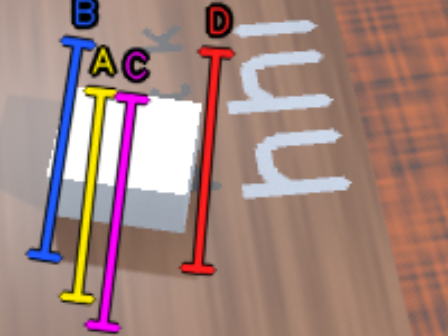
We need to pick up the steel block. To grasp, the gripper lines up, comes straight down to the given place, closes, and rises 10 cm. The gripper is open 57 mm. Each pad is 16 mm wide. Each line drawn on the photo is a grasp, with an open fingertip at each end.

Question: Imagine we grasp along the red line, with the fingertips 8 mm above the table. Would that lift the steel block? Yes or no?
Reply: Yes
